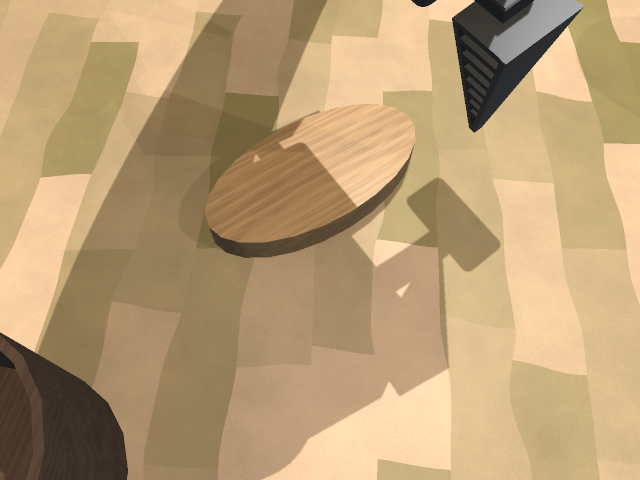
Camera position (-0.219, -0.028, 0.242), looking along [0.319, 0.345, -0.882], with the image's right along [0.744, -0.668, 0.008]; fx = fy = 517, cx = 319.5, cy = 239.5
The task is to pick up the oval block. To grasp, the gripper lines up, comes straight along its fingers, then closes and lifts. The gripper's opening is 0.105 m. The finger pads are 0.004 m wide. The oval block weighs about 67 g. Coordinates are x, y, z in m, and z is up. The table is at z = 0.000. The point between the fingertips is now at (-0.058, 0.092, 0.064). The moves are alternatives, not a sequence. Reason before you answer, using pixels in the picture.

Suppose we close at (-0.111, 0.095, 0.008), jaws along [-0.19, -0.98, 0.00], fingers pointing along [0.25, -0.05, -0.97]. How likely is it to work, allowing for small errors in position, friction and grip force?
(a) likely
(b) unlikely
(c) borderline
Open fingertips: (269, 114) and (368, 250)
Their height above the table: 0.008 m
Way in: clear.
The fingers overlap it by 0.010 m from their tips.
Width at the pads: 0.064 m
Once gripped, the pads press on it head-on.
Weight: about 67 g
Center of mass: (315, 177)
The pads can hold that.
Answer: a

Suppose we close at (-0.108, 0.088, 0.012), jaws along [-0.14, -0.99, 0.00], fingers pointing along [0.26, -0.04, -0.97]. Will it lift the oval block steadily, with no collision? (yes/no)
Open fingertips: (276, 115) and (386, 250)
Their height above the table: 0.012 m
Way in: clear.
The fingers overlap it by 0.006 m from their tips.
Width at the pads: 0.065 m
Once gripped, the pads press on it head-on.
Weight: about 67 g
Center of mass: (315, 177)
The pads can hold that.
Answer: yes

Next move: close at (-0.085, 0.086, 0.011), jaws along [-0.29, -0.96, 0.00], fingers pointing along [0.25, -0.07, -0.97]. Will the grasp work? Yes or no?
Open fingertips: (319, 94) and (407, 234)
Their height above the table: 0.011 m
Way in: clear.
The fingers overlap it by 0.007 m from their tips.
Width at the pads: 0.061 m
Once gripped, the pads press on it about 15° from head-on.
Weight: about 67 g
Center of mass: (315, 177)
The pads can hold that.
Answer: Yes

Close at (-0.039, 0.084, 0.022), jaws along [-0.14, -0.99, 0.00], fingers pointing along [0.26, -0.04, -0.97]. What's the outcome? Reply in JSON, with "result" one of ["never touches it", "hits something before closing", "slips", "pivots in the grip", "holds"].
Open fingertips: (367, 48) and (487, 167)
Their height above the table: 0.022 m
Way in: clear.
Between the pads: nothing. They close 0.018 m to the side of it.
Answer: {"result": "never touches it"}

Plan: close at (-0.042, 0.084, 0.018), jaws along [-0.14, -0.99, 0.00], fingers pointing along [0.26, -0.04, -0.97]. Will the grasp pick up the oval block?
Open fingertips: (362, 57) and (480, 176)
Their height above the table: 0.018 m
Way in: clear.
Between the pads: nothing. They close 0.003 m to the side of it.
Answer: No.

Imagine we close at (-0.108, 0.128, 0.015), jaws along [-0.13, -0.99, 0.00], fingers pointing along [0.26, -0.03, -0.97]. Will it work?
Open fingertips: (231, 74) and (333, 195)
Their height above the table: 0.015 m
Way in: a finger hits the oval block at (329, 196).
Answer: No
